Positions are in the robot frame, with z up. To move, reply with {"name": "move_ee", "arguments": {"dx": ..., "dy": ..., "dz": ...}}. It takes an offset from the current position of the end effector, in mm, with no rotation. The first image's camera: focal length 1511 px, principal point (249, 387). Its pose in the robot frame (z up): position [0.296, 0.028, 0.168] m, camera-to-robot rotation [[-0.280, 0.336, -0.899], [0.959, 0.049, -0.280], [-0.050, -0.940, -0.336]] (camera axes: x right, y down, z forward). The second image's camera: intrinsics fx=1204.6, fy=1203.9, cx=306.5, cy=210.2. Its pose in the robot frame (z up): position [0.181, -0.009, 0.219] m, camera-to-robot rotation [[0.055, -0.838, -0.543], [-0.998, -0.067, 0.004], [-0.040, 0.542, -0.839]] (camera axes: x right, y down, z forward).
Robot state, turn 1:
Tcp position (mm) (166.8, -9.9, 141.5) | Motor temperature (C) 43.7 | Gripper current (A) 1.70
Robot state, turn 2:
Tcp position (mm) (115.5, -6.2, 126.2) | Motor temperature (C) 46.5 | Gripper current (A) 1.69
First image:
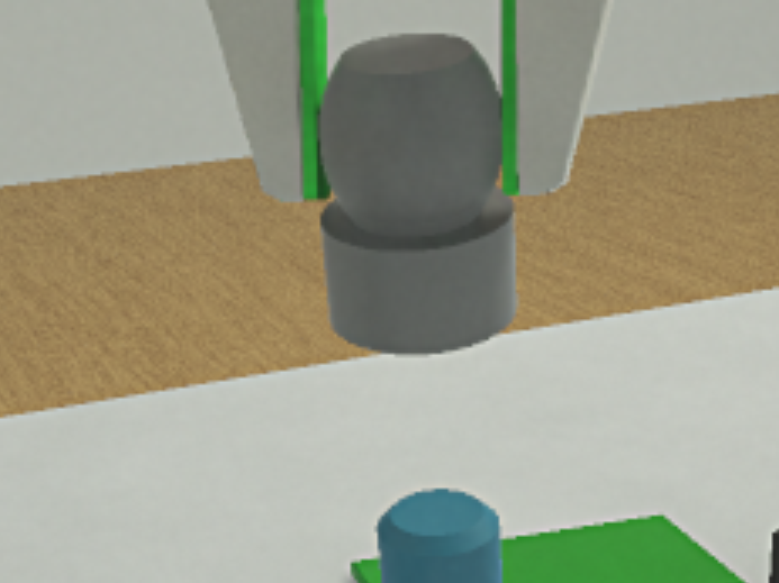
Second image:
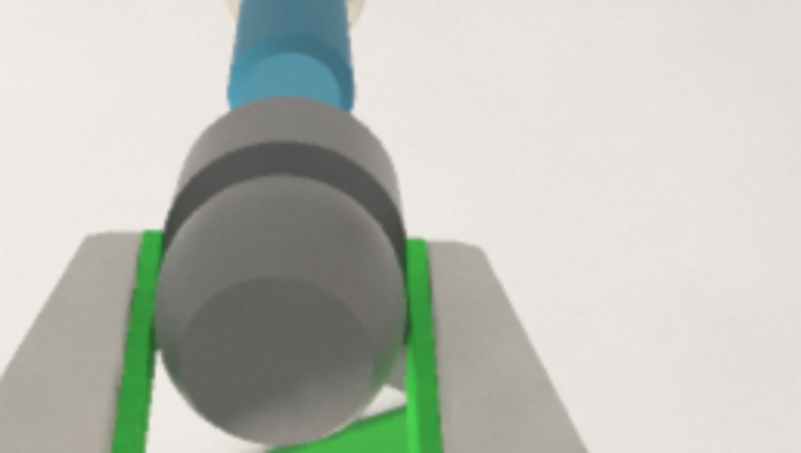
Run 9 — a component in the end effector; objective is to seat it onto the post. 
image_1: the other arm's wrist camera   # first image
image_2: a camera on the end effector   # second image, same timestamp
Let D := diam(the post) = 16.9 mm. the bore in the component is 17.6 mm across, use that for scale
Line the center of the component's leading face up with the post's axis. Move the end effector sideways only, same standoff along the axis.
{"name": "move_ee", "arguments": {"dx": -0.2, "dy": 0.0, "dz": 0.0}}
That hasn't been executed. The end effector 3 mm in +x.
{"name": "move_ee", "arguments": {"dx": 3.0, "dy": 0.0, "dz": 0.0}}
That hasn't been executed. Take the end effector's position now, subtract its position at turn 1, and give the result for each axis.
(-51.3, 3.7, -15.3)
